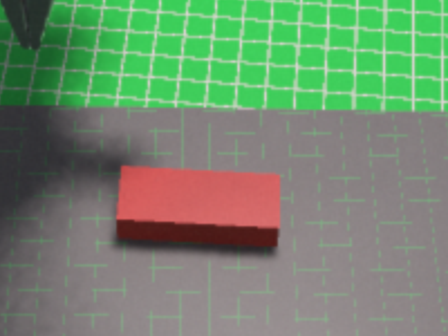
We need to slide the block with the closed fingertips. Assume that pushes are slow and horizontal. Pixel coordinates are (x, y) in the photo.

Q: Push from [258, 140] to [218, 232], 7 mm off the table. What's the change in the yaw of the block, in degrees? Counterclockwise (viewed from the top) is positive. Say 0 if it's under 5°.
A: -40
